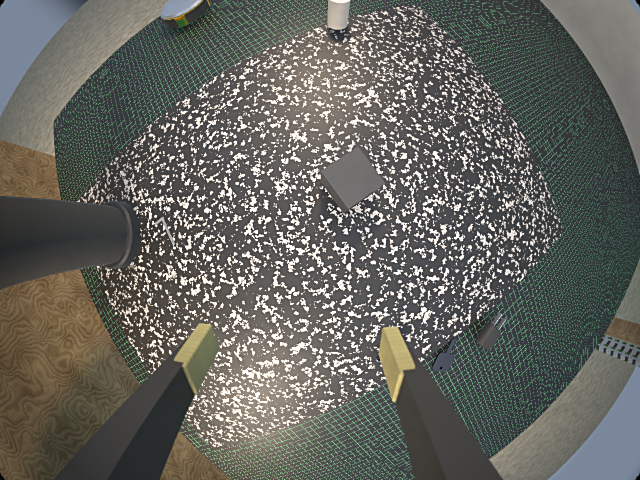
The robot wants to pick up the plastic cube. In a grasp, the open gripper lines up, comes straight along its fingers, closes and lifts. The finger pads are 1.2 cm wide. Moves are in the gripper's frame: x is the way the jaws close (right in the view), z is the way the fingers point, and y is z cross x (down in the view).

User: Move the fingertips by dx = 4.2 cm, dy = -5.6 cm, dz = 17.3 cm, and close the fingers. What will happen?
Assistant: It's held firmly, and lifts cleanly.

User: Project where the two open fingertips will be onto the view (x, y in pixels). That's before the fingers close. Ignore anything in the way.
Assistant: (318, 181) and (384, 182)
